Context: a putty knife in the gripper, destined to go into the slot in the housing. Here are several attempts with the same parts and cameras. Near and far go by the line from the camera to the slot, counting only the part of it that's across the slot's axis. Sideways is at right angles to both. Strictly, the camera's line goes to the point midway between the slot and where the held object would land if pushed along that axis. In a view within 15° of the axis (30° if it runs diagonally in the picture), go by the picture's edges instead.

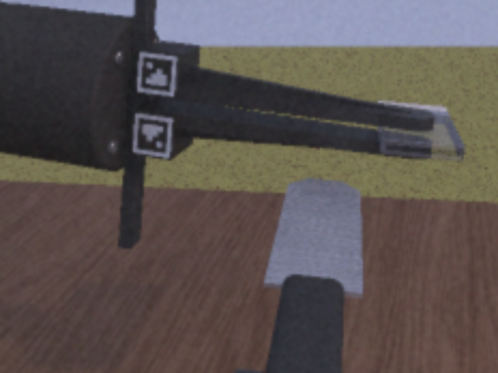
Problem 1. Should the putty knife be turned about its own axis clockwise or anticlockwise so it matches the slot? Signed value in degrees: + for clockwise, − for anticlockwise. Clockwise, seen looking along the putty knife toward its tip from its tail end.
-1
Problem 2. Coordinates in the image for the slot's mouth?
[422, 150]
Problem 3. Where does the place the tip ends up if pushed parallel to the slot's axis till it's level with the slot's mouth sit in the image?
[325, 178]

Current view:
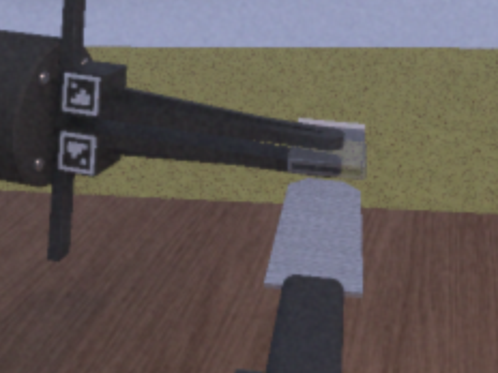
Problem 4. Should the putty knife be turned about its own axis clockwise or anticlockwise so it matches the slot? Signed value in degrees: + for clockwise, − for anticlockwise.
0
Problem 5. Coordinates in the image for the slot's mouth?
[326, 169]
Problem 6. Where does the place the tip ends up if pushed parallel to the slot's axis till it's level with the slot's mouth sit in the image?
[326, 169]

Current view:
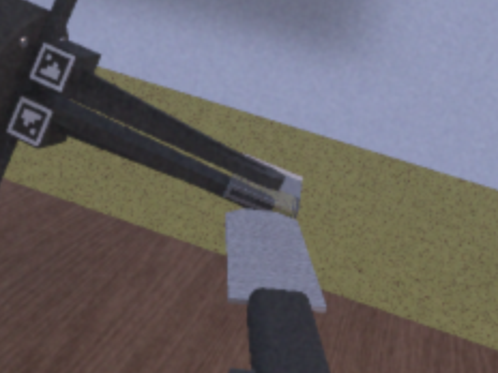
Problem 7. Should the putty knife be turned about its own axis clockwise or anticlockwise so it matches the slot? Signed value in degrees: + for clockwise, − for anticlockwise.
13
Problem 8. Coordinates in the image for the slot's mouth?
[260, 203]
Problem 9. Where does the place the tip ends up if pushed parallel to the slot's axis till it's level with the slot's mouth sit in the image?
[265, 193]

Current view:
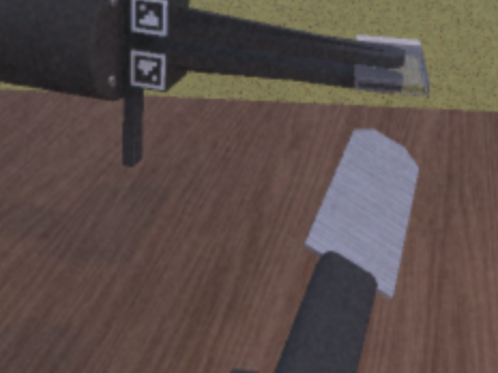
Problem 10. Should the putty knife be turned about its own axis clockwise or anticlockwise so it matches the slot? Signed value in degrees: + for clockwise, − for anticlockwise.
-24
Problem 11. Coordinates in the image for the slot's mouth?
[391, 87]
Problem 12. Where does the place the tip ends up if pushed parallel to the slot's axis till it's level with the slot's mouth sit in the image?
[386, 102]

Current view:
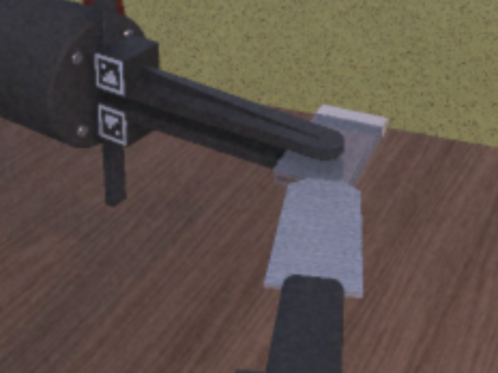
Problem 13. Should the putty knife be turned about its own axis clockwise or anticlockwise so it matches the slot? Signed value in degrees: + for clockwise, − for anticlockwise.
0
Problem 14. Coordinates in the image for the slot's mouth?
[309, 185]
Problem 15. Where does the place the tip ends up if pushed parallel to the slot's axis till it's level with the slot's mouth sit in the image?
[327, 177]

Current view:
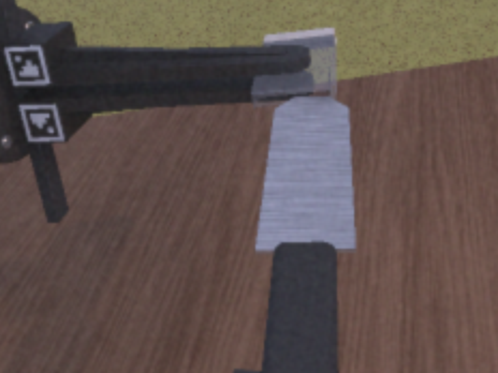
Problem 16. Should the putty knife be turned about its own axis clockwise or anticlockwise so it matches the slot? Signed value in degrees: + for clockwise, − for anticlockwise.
-6
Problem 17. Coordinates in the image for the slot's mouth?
[293, 96]
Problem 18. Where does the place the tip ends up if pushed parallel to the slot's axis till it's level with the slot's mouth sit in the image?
[312, 96]
